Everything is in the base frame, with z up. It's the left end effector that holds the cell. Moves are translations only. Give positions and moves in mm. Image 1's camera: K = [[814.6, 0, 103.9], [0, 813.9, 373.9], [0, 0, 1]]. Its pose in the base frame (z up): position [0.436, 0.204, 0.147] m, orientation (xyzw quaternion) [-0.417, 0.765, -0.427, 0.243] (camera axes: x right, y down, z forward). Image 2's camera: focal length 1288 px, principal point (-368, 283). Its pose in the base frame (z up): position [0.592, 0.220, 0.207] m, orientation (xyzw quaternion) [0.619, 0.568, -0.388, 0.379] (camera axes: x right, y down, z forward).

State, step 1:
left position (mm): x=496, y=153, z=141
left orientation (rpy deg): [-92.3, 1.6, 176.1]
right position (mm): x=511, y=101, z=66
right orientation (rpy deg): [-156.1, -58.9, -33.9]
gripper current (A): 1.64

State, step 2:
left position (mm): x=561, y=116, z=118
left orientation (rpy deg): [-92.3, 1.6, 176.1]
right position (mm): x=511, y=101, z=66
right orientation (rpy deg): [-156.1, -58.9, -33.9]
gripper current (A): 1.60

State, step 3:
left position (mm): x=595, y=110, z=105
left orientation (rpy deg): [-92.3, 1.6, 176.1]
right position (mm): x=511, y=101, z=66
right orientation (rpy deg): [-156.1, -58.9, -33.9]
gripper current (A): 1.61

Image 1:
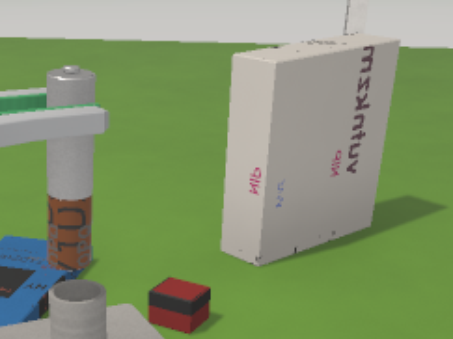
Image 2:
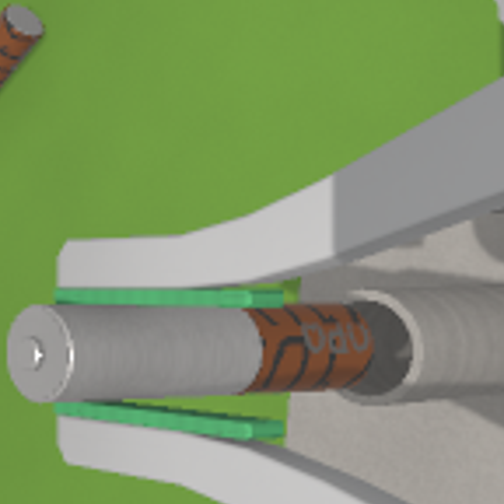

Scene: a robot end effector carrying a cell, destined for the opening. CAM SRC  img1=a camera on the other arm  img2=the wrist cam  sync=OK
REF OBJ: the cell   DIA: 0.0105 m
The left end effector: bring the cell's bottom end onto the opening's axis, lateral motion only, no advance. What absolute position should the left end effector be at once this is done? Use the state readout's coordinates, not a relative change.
x=596, y=108, z=105
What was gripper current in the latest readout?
1.61 A
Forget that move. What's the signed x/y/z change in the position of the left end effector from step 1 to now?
x=99, y=-43, z=-36
